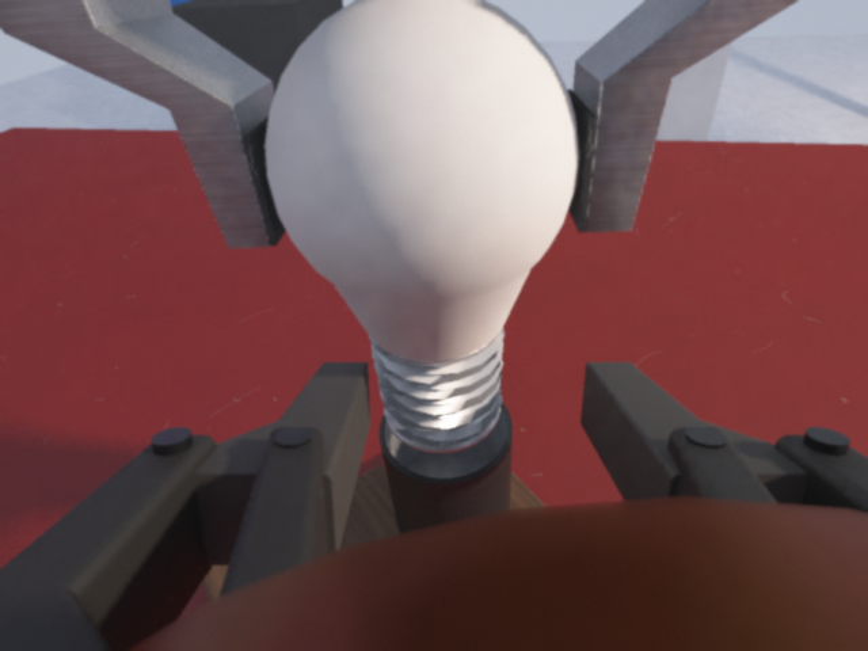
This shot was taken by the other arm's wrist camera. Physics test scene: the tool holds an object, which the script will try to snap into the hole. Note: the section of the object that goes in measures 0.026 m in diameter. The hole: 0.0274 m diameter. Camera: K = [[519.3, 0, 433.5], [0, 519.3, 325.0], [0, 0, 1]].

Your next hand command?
It's lined up and straight, so push it straight in.
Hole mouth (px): [445, 426]
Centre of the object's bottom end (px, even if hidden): [442, 408]
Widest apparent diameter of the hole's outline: 122 px
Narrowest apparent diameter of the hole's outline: 95 px
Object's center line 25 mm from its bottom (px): [435, 318]
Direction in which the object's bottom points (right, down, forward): [0.07, 0.78, 0.62]
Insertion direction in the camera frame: [0.07, 0.78, 0.62]
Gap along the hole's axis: 0.56 cm
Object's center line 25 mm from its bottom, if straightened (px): [435, 318]
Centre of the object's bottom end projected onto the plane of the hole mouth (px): [444, 425]
